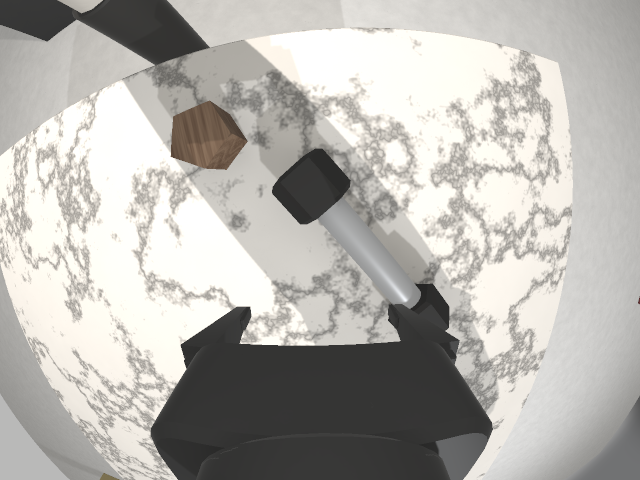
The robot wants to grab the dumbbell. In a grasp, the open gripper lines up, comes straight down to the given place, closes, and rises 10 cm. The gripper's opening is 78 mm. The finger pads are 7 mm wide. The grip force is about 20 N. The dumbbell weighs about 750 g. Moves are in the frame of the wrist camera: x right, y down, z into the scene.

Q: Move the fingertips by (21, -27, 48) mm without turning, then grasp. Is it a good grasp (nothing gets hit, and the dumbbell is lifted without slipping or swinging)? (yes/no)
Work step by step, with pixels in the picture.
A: Open fingertips: (295, 258) and (400, 256)
Their height above the table: 25 mm
Way in: clear.
The fingers overlap it by 8 mm from their tips.
They meet a corner or a slope.
That's too steep for friction to hold.
Answer: no
